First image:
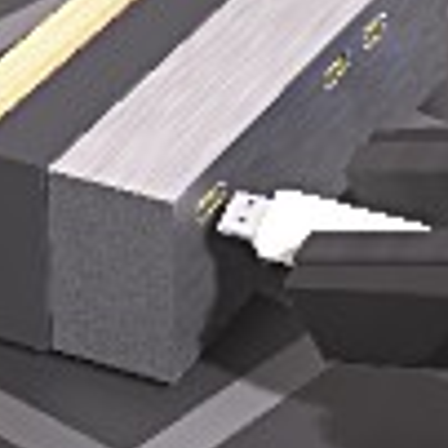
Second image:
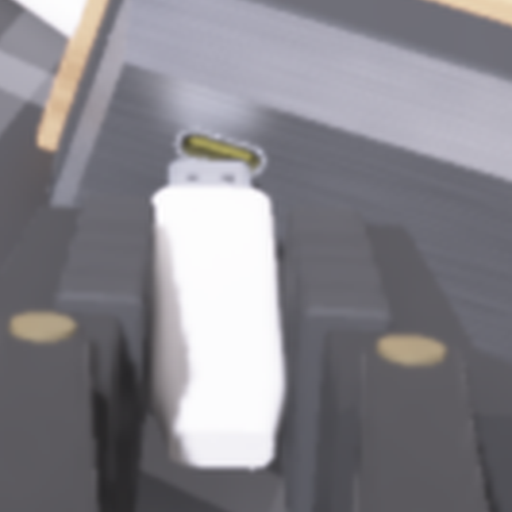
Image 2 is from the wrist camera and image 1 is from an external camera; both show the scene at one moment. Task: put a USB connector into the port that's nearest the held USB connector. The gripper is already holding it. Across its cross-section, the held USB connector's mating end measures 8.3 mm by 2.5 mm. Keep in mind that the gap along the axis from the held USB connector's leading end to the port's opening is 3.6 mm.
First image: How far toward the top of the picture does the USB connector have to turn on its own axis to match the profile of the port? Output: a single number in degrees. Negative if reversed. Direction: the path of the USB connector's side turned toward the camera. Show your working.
Across its tip, its midline runs from (217, 230) to (237, 193)
Matched to the port, that would run from (217, 224) to (237, 199)
So it's rolled about 16° toward the bottom of the picture
So: +16

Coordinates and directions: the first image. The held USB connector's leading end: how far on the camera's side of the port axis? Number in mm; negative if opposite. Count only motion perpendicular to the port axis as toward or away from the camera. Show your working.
The first image: tip at (227, 211), port at (210, 202)
The second image: tip at (209, 169), port at (220, 152)
Let g be the gap along the axis, d the offset away from the first image's camera, and s the offset downward in the first image
s ≈ 0.7 mm
In the first image it looks 3.0 mm out along the axis: 0.93 g + 0.38 d = 3.0
In the second image it looks -1.1 mm across the axis (right is positive): 0.62 d - 0.79 s = -1.1
Solving: g = 3.6 mm, d = -0.9 mm
So: +0.9

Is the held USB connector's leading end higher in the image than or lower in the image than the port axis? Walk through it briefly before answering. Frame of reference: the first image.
Tip at (227, 211), port at (210, 202)
Gap along the axis ≈ 3.6 mm
Pushed straight in, it lands at (207, 206)
Its miss has a component of 4.5 px toward the bottom of the picture
Scale that way ≈ 6.34 px/mm
Offset = 4.5 / 6.34 = 0.7 mm
So: lower

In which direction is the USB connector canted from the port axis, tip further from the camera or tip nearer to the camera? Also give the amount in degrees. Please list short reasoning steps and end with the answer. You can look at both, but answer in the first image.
If it were straight, the USB connector would be seen about 68° from end-on
It's seen about 72° from end-on
Its rear end leans 72 - 68 = 4° further from the camera, so its tip points nearer to the camera
So: nearer, 4°
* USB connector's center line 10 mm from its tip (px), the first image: (286, 227)
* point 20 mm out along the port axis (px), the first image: (325, 232)
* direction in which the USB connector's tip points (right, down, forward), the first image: [-0.92, -0.24, 0.31]
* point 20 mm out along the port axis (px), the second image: (217, 263)
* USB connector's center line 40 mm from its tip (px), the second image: (220, 442)
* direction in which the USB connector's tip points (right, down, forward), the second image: [0.05, -0.53, 0.84]
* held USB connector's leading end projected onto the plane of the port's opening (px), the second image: (209, 150)

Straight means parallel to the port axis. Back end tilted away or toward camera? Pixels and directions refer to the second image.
away

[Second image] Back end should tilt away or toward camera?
toward

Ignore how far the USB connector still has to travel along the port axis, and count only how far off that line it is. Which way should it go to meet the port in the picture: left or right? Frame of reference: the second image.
Right
